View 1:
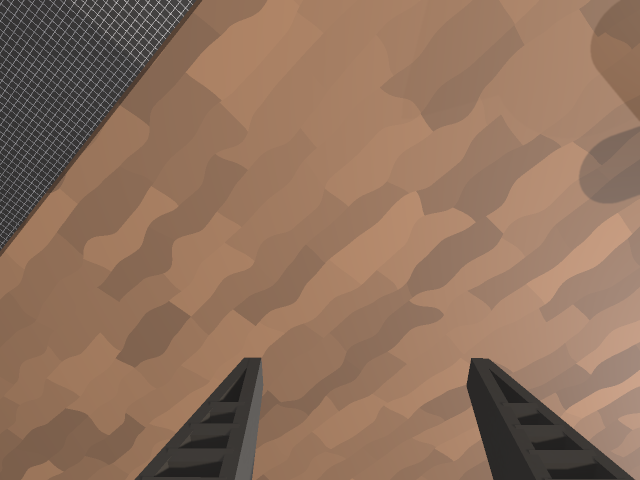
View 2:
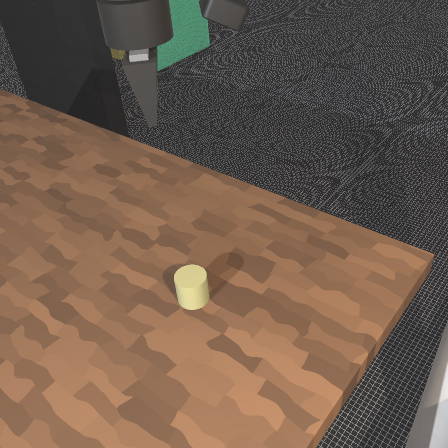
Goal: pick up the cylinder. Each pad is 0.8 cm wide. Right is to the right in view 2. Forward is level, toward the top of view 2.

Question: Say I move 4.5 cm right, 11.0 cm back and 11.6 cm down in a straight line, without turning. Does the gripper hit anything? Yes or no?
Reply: Yes
